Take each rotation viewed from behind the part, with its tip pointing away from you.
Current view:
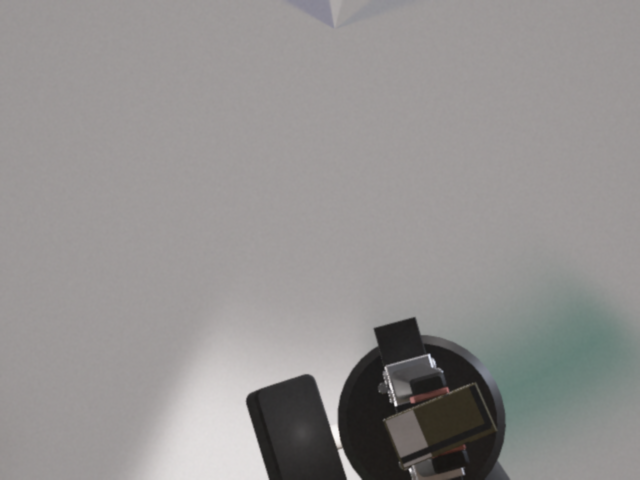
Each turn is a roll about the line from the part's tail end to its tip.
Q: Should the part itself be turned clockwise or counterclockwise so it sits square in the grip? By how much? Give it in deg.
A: counterclockwise, 7.1°

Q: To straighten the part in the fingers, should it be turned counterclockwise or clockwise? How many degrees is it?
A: counterclockwise, 7.1°
